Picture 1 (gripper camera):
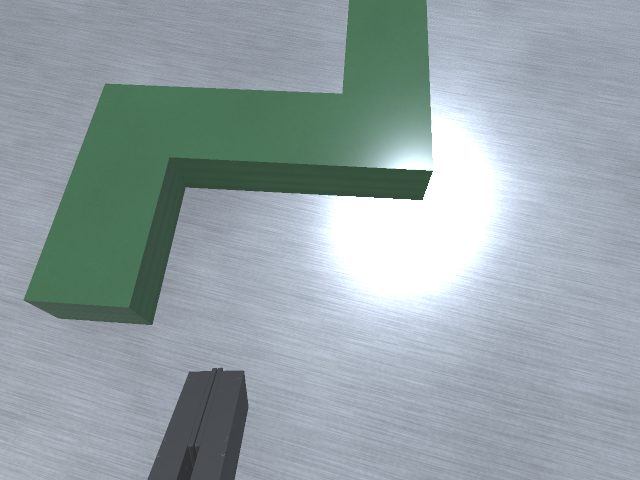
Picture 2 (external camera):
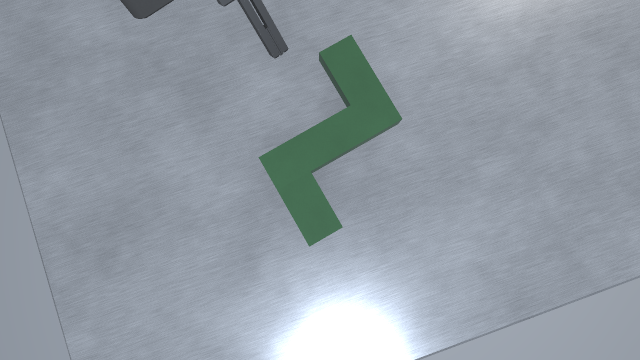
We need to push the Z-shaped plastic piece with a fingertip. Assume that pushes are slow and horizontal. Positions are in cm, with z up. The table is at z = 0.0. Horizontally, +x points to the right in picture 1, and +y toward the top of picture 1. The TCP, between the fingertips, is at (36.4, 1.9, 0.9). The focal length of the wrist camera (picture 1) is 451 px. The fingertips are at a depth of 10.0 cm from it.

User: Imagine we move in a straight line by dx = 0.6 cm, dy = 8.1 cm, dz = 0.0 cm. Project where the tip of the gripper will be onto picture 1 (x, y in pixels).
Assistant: (266, 103)

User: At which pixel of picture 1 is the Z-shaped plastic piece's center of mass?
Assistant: (262, 141)

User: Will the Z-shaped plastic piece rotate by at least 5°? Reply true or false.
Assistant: false
